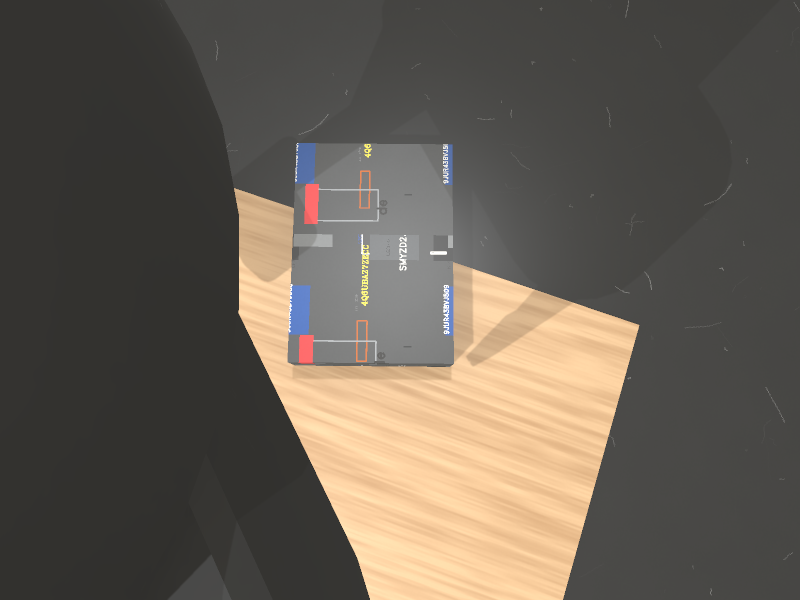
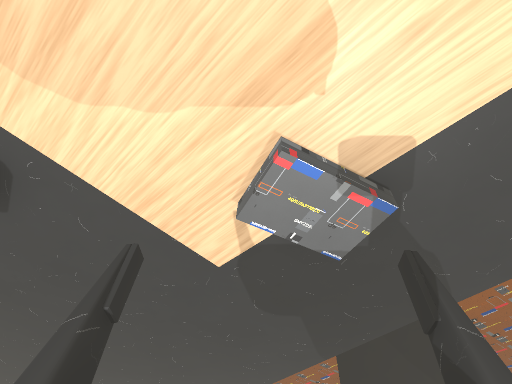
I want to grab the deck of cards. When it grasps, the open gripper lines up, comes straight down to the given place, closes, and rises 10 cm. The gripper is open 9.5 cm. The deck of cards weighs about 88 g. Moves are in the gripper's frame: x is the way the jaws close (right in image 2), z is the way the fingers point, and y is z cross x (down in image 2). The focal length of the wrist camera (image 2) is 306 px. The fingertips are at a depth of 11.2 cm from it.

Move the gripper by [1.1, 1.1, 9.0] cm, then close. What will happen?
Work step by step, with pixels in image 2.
Open fingertips: [212, 150] and [366, 152]
Their height above the table: 1.4 cm
Way in: clear.
The fingers overlap it by 0.4 cm from their tips.
They only catch its edge, so the first finger pushes it aside.
Answer: A finger catches its edge, and pushes it aside.
